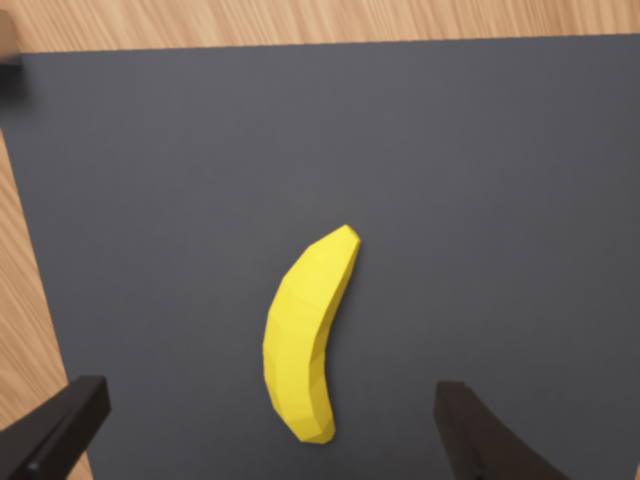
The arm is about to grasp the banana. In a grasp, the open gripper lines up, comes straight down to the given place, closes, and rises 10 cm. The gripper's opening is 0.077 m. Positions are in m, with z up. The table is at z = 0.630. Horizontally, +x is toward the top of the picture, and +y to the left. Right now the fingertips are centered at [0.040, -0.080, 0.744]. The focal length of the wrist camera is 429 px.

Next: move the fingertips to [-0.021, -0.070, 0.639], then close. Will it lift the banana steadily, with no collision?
Yes.

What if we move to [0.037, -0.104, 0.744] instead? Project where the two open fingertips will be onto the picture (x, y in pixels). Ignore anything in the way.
[211, 402] and [532, 408]

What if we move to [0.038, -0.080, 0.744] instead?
[110, 397] and [433, 402]

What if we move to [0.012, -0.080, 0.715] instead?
[165, 403] and [404, 407]

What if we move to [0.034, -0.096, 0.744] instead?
[179, 412] and [497, 417]

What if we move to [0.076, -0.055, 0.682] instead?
[104, 187] and [326, 191]

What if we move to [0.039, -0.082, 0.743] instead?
[120, 391] and [441, 396]

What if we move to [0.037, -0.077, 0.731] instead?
[124, 370] and [410, 375]
